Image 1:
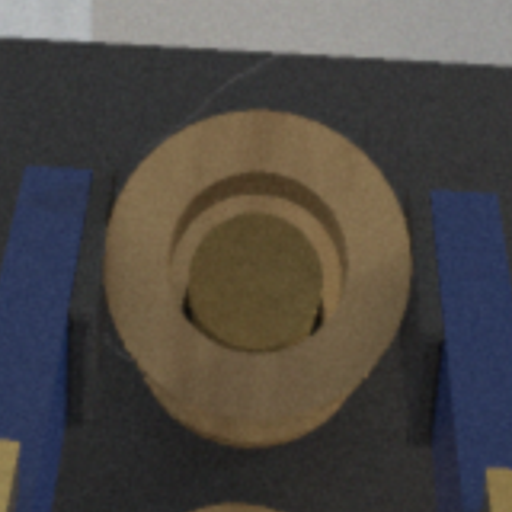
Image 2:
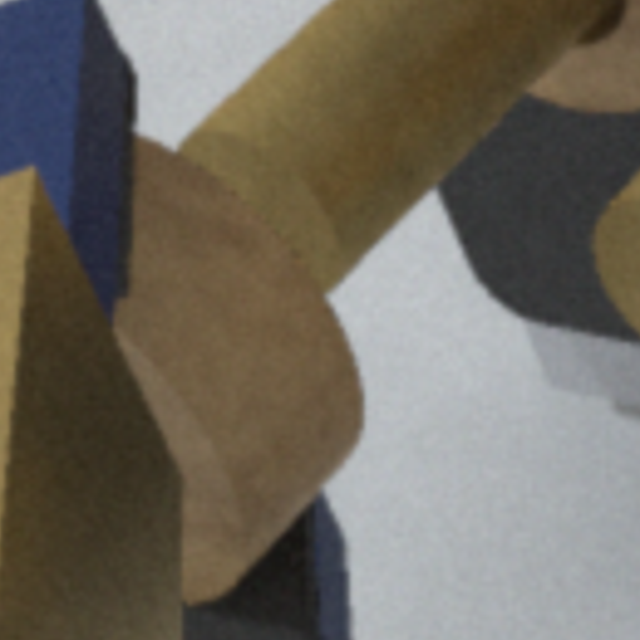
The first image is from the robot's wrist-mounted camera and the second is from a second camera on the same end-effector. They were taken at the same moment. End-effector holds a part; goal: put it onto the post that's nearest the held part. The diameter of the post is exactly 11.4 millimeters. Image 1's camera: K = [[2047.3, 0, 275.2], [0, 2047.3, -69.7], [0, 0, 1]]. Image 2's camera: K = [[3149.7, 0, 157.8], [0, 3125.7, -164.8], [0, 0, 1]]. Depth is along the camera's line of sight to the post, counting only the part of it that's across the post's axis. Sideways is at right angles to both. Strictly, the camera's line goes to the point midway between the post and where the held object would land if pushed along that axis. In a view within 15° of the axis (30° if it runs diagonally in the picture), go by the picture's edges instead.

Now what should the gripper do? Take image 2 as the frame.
It's lined up and straight, so push it straight on.
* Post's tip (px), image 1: (255, 280)
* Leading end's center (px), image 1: (255, 279)
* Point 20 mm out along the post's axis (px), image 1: (258, 243)
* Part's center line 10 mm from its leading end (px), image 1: (257, 261)
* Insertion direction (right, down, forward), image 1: [-0.02, 0.30, 0.95]
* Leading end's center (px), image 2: (186, 298)
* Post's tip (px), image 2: (257, 214)
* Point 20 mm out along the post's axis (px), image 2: (11, 456)
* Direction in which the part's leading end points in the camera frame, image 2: [0.63, -0.54, 0.56]
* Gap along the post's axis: 7.0 mm
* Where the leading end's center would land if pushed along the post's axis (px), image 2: (268, 217)
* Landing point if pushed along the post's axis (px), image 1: (255, 290)
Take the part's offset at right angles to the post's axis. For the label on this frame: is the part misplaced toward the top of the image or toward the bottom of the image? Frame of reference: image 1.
Bottom
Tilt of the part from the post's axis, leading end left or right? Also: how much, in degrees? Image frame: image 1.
0°
